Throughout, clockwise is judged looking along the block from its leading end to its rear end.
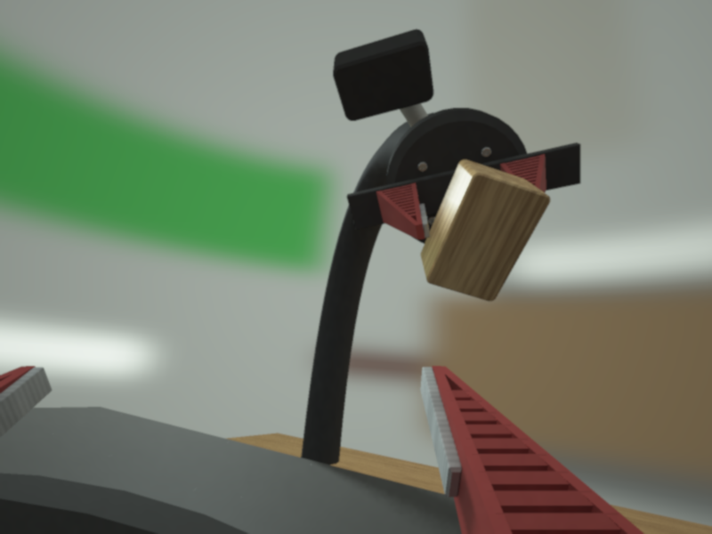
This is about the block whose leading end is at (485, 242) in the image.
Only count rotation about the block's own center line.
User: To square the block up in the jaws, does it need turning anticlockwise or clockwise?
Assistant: Anticlockwise

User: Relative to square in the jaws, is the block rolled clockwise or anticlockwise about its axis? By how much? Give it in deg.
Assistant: Clockwise, 31°
